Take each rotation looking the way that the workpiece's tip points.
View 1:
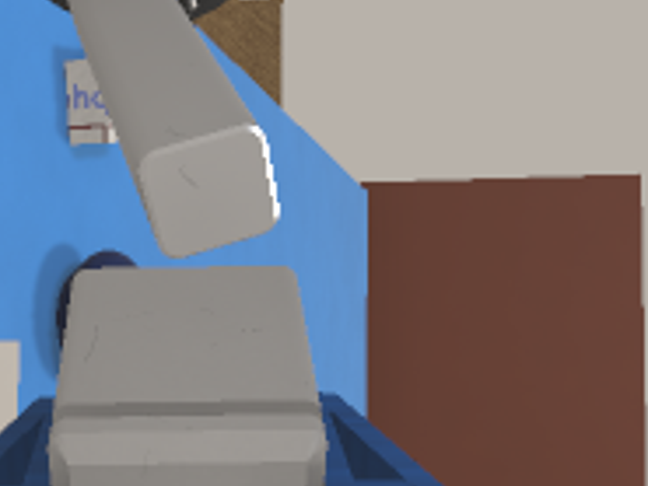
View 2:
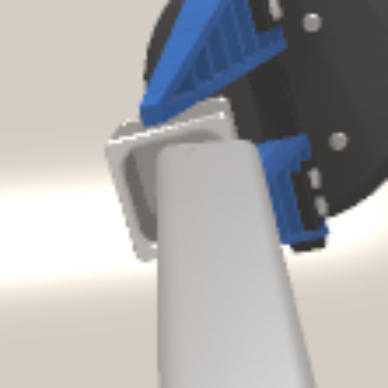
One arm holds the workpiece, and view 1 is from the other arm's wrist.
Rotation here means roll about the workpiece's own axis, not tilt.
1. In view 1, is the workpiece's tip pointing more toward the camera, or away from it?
Toward
